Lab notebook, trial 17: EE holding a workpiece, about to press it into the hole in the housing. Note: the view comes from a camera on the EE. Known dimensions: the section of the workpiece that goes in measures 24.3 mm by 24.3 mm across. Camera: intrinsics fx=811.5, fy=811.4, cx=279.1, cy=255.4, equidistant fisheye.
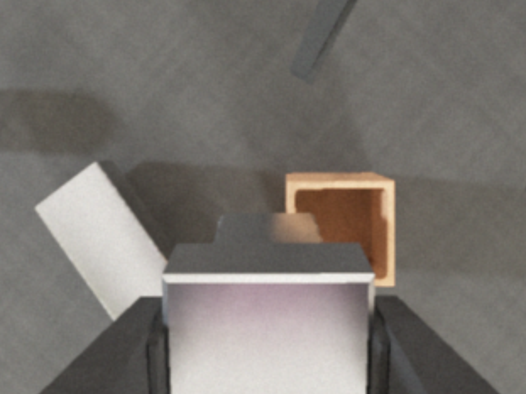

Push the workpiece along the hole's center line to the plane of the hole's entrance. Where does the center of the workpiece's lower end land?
(268, 256)

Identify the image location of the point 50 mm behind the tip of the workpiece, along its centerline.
(268, 318)

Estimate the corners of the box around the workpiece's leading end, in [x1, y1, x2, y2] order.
[220, 213, 315, 304]

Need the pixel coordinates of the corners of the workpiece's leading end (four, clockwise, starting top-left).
(220, 213), (315, 213), (314, 303), (222, 304)

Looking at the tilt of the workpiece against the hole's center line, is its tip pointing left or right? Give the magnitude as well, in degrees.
left, 1°

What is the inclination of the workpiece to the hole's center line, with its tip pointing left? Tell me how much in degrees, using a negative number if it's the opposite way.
1

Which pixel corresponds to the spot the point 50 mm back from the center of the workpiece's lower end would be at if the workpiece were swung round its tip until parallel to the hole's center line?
(264, 296)

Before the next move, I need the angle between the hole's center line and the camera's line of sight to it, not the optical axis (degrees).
8°

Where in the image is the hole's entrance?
(341, 234)

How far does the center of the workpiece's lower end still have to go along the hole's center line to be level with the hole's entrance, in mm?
Hard to tell from nearly end-on: about 0 to 22 mm. A side view would help.

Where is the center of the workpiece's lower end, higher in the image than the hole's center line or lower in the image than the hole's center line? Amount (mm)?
lower, 5.9 mm

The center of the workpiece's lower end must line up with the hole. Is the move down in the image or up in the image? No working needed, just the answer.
up

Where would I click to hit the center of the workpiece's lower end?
(268, 259)

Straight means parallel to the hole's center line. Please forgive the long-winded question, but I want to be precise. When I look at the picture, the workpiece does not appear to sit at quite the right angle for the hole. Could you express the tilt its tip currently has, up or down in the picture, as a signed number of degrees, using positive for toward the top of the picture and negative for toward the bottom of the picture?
+5°

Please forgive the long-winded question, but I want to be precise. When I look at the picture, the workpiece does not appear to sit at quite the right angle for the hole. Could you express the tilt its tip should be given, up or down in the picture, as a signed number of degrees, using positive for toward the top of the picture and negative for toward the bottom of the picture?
-5°

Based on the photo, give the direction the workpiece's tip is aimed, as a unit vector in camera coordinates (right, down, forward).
[-0.01, -0.23, 0.97]
